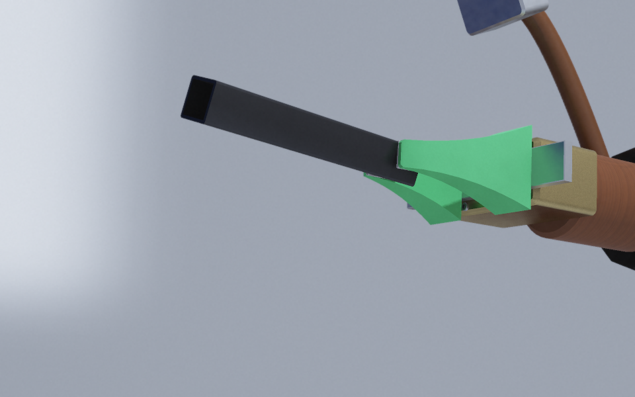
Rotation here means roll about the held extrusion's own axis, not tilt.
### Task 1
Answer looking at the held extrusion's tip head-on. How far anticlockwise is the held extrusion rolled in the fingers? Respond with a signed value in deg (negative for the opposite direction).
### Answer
-18
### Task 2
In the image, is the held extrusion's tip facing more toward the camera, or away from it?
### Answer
Toward
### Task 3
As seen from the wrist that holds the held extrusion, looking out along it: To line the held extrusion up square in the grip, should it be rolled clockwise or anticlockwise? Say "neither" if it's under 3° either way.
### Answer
Clockwise
